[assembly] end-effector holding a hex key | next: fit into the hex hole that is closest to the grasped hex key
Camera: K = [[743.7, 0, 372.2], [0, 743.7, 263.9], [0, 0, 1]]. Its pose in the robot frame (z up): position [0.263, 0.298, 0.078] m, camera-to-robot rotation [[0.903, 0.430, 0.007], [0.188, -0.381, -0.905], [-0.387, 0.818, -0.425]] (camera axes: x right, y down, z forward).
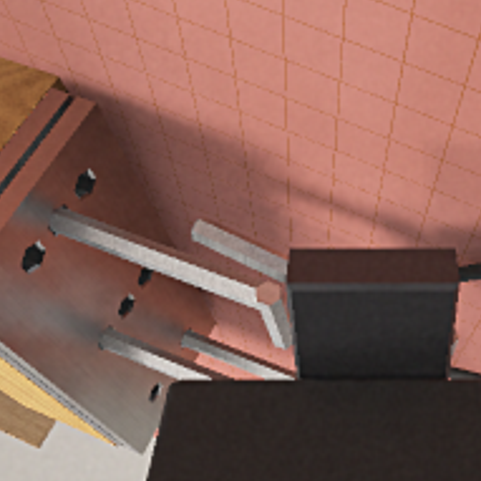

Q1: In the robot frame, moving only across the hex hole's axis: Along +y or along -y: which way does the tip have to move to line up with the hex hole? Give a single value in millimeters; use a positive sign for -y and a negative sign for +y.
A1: -0.7
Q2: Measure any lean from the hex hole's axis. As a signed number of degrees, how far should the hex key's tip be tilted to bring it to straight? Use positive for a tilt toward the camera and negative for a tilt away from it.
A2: -2°
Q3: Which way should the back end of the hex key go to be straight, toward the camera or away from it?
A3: Toward the camera, by 2°.
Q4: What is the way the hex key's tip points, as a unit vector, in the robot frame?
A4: [-0.98, -0.18, -0.07]
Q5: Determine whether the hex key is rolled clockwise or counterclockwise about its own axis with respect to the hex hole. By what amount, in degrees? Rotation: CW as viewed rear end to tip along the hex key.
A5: Can't tell exactly from this view: probably between 28° clockwise and 11° counterclockwise. A closer look or another angle would help.
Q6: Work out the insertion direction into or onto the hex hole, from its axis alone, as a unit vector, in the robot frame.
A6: [-0.97, -0.24, 0.00]
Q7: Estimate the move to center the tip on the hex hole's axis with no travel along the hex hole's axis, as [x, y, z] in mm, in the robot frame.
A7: [-0.2, 0.7, -0.1]
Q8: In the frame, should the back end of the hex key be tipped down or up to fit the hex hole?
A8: up
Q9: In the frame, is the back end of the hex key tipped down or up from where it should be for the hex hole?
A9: down
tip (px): (197, 227)
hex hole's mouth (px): (85, 185)
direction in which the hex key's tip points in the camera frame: [-0.89, -0.41, 0.19]
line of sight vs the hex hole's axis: 56°
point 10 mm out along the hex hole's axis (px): (122, 198)
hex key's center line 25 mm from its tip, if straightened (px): (300, 264)
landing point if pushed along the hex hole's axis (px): (86, 187)
